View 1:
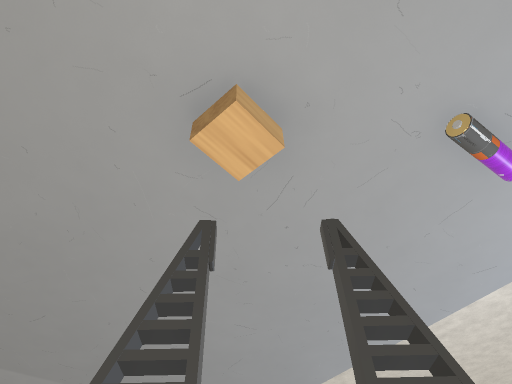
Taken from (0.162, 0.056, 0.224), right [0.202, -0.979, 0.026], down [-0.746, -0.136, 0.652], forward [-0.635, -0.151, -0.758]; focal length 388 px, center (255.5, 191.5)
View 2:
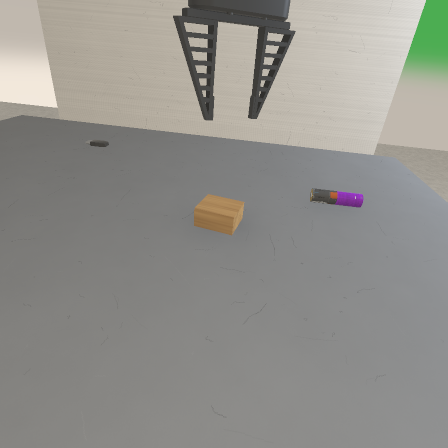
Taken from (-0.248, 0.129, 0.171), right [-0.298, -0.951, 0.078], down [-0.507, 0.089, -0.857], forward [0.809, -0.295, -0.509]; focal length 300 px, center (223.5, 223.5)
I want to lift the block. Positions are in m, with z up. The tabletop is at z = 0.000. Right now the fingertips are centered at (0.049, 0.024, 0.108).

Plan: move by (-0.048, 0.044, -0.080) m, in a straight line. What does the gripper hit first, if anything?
Nothing

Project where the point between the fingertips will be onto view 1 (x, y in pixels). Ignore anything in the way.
(178, 178)

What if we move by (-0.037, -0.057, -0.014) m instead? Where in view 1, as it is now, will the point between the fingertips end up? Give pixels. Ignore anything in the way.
(356, 268)

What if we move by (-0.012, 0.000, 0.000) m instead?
(262, 243)

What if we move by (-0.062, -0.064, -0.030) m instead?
(345, 272)

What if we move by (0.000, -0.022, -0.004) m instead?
(317, 224)

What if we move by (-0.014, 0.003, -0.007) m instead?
(254, 234)

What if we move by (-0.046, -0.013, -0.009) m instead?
(273, 277)

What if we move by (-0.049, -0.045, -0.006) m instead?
(329, 289)

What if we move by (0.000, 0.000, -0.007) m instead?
(268, 213)
